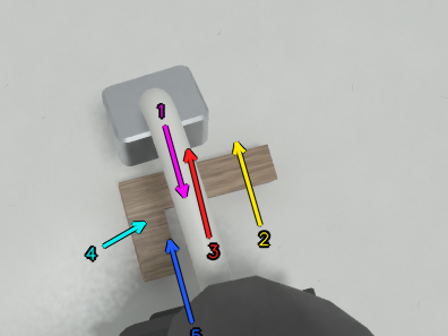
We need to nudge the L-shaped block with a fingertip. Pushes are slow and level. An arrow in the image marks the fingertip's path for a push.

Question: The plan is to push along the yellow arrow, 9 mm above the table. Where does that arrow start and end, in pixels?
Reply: From (260, 224) to (236, 143)

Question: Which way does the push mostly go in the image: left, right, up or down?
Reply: up

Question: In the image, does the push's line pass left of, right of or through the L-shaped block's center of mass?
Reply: Right of it

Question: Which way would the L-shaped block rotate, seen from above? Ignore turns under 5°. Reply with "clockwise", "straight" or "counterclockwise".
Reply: counterclockwise
